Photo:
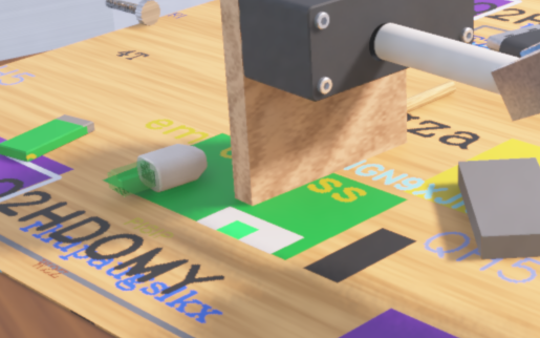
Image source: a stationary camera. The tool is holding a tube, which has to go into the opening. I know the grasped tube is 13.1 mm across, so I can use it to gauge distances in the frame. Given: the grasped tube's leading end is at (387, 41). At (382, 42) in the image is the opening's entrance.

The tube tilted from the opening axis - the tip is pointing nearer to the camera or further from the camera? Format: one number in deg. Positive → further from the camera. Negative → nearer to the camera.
0
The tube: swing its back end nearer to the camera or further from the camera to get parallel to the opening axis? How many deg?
0 deg
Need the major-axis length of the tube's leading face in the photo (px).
37 px
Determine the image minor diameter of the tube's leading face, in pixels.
25 px
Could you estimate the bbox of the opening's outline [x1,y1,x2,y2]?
[369, 23, 395, 60]
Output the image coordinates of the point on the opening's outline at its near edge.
(370, 38)
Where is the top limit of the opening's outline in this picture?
(387, 23)
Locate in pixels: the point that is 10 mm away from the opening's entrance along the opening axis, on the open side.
(402, 47)
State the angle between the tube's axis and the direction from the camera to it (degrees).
47 deg
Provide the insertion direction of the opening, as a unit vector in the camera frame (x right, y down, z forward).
[-0.66, -0.31, 0.69]
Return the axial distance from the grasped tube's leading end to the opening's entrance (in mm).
2 mm
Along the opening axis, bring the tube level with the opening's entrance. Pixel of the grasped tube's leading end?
(383, 40)
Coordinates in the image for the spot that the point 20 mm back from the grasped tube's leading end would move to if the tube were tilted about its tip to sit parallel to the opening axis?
(428, 53)
